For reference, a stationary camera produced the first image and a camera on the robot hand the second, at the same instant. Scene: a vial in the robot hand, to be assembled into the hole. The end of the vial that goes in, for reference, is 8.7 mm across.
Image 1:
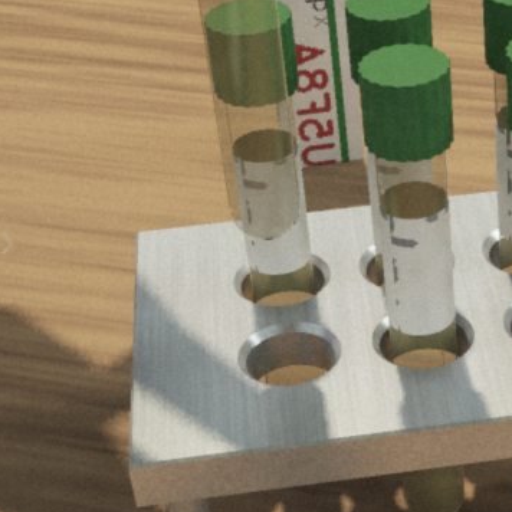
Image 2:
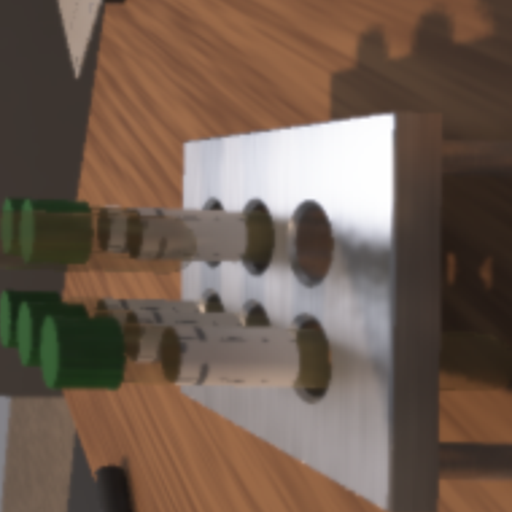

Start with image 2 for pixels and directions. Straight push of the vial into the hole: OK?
Yes. It's lined up and straight, so push it straight in.
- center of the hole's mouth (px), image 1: [289, 353]
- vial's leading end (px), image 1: [268, 234]
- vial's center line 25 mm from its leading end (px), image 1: [244, 53]
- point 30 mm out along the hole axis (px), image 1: [263, 155]
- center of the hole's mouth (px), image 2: [309, 243]
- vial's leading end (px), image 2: [194, 245]
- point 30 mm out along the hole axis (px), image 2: [116, 237]
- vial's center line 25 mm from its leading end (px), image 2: [31, 240]
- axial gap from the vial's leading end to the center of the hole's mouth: 18 mm
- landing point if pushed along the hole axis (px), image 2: [311, 248]
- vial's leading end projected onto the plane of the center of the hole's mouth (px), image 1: [284, 350]
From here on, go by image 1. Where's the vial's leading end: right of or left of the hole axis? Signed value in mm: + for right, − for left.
-1
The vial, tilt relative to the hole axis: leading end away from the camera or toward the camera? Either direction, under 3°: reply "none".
none
